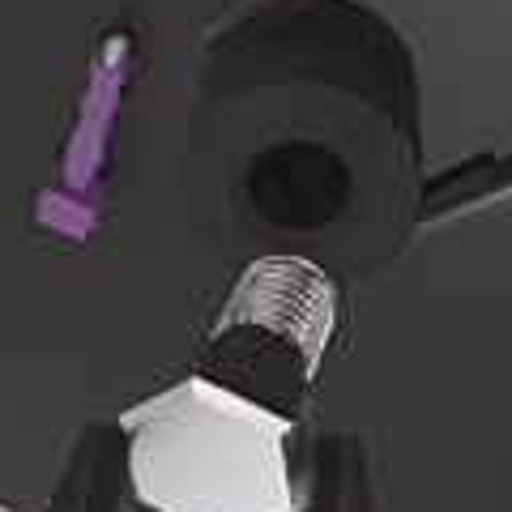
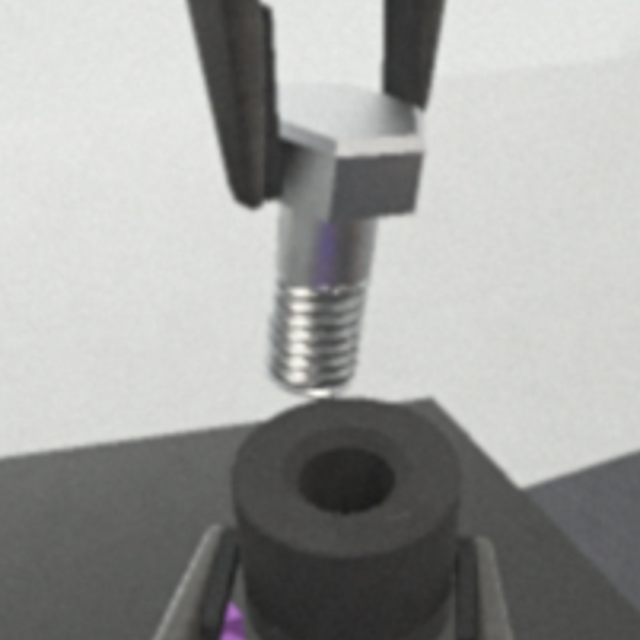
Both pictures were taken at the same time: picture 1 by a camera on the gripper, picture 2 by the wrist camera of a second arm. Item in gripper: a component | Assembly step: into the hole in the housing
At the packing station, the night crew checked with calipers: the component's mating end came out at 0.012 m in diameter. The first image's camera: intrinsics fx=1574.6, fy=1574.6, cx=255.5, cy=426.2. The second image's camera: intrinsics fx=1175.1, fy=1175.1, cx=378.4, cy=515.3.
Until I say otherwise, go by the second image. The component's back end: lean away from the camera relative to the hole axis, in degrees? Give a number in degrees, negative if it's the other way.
8.0
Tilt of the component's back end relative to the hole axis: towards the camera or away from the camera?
Away
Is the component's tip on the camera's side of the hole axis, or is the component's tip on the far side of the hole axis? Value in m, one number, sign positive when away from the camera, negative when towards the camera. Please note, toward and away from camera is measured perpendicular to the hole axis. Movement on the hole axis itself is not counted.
0.0047
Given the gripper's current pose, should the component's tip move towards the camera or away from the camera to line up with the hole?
Towards
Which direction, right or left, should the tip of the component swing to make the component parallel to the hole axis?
Right
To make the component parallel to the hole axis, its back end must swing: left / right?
Left
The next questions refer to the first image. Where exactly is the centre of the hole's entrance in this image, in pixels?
[298, 195]
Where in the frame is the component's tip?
[289, 294]
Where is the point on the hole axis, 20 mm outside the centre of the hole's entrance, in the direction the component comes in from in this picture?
[291, 287]
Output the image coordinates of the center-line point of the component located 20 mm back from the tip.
[244, 393]
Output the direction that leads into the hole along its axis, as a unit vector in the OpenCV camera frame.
[0.06, -0.63, 0.77]
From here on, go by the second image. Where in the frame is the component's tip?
[309, 374]
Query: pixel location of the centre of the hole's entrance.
[346, 469]
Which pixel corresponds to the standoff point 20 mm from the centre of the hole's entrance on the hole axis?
[343, 347]
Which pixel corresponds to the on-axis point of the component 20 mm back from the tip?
[327, 225]
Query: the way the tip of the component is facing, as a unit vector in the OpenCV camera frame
[-0.14, 0.78, 0.60]
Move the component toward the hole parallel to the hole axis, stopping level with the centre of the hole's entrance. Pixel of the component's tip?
[313, 445]
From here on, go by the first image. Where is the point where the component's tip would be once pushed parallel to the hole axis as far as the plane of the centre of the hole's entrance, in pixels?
[294, 238]
